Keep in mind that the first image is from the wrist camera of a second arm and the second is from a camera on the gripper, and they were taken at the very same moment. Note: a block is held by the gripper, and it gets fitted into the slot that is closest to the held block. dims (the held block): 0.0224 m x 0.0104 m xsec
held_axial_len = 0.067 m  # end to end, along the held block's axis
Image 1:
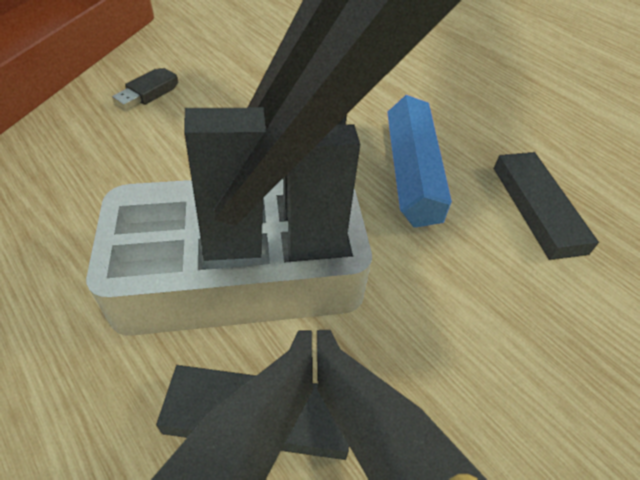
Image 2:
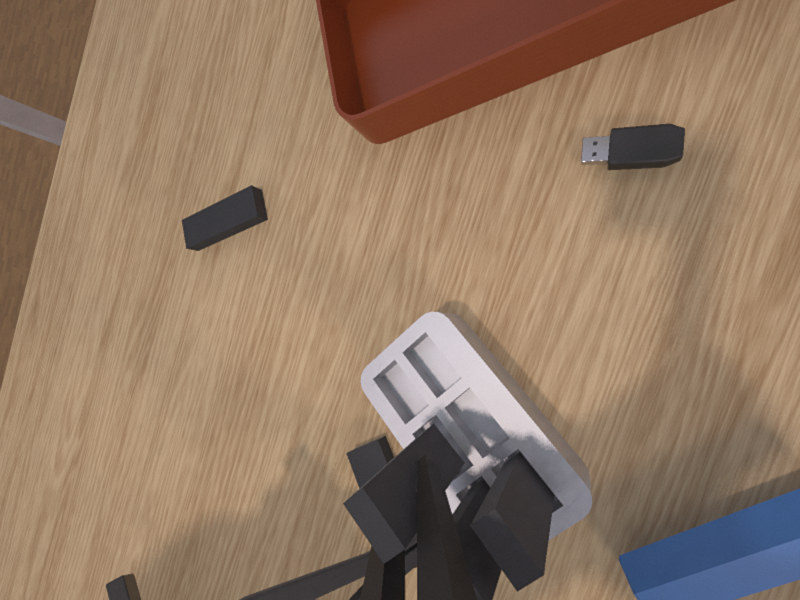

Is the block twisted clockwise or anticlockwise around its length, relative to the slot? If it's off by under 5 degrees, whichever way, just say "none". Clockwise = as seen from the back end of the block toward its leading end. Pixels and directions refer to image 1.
none
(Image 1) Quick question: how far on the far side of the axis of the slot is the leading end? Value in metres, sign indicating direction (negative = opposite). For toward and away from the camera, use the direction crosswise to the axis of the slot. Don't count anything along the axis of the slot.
0.0004
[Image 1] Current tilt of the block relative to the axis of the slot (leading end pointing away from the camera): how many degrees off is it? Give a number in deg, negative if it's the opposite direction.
6
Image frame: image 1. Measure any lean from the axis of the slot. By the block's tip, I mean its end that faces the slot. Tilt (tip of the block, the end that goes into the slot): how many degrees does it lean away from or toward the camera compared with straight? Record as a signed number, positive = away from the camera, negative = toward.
6°
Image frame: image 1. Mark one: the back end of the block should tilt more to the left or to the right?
left
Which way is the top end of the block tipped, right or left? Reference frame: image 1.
It's tipped right.
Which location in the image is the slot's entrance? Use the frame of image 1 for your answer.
(233, 251)
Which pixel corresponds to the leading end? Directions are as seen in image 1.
(232, 248)
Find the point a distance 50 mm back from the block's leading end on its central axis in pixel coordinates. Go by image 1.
(227, 161)
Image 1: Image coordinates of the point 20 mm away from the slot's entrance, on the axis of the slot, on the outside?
(228, 217)
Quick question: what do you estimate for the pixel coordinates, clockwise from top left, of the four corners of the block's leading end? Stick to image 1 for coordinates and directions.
(203, 239), (259, 236), (261, 257), (203, 261)
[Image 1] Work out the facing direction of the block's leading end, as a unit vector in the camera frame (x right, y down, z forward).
[-0.12, 0.58, 0.81]
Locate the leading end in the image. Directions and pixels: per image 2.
(441, 448)
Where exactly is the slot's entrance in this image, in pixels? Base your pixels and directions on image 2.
(441, 449)
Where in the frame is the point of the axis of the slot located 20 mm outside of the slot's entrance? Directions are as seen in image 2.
(428, 461)
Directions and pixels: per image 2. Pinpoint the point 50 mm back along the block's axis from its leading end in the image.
(396, 499)
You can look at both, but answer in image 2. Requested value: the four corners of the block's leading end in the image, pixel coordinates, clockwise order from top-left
(418, 435), (433, 423), (464, 462), (449, 474)
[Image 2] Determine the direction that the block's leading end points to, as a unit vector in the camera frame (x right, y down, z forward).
[0.42, -0.05, 0.91]
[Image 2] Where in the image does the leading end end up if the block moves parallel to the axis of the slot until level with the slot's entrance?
(442, 448)
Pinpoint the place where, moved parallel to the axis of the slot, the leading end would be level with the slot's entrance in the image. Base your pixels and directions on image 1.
(232, 250)
